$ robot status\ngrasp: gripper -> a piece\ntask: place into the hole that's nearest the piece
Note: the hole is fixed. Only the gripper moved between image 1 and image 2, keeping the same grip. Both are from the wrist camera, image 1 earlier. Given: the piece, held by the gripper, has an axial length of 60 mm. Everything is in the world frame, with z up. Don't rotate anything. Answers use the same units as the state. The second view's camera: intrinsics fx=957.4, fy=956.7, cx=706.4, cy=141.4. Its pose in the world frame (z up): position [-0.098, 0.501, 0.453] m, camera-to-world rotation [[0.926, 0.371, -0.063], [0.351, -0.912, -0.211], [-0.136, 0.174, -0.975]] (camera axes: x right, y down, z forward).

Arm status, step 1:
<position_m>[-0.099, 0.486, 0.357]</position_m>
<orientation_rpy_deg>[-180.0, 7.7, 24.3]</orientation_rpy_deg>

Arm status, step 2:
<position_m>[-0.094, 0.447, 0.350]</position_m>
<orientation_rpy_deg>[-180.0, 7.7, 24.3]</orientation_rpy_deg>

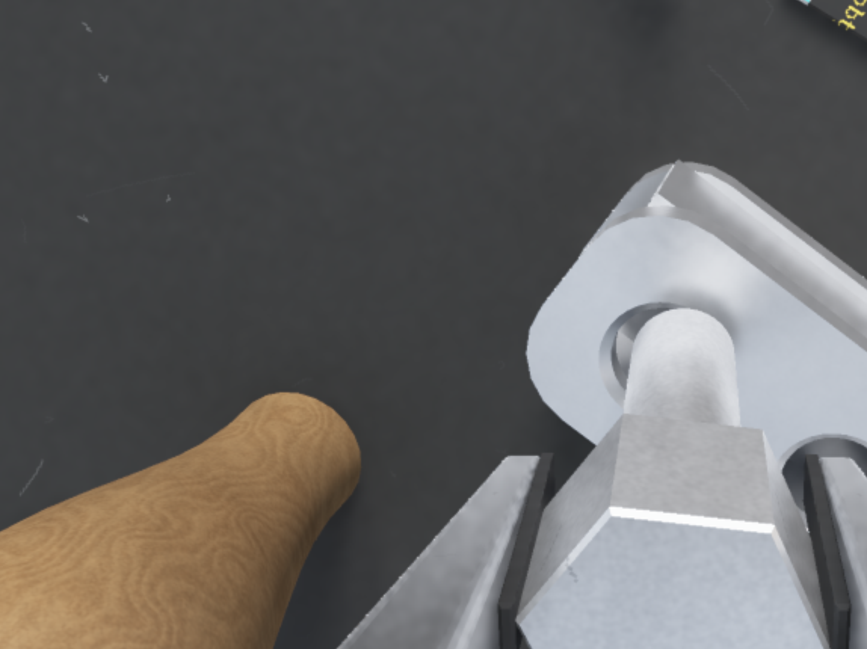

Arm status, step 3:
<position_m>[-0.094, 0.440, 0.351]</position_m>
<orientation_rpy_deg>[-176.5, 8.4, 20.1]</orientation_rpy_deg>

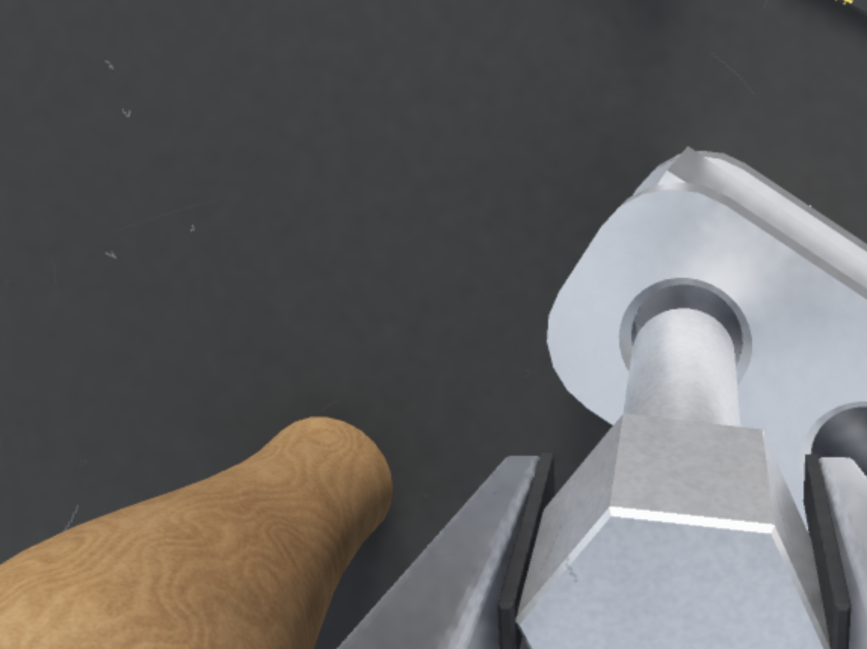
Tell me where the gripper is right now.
[-0.094, 0.440, 0.351]
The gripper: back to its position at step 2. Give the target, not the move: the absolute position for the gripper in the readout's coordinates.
[-0.094, 0.447, 0.350]
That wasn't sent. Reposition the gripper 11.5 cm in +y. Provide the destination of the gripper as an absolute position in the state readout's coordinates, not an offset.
[-0.094, 0.555, 0.351]
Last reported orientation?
[-176.5, 8.4, 20.1]
